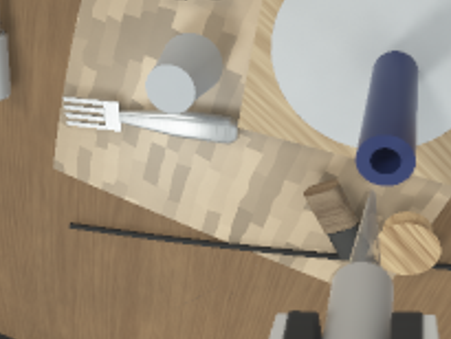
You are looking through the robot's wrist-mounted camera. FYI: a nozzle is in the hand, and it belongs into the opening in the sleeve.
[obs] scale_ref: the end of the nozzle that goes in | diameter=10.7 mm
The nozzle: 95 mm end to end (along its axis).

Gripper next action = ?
Swing the nozzle's back end 8° further from the camera, pivoting on its tip. Move the nozzle 3.2 mm to the right and 8.1 mm nearer to the camera. Then guide it straight in.
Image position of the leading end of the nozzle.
(372, 192)
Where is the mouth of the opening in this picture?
(385, 161)
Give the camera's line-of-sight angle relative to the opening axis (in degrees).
32°
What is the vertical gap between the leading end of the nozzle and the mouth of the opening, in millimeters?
8.7 mm
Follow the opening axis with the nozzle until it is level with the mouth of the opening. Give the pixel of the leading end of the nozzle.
(374, 179)
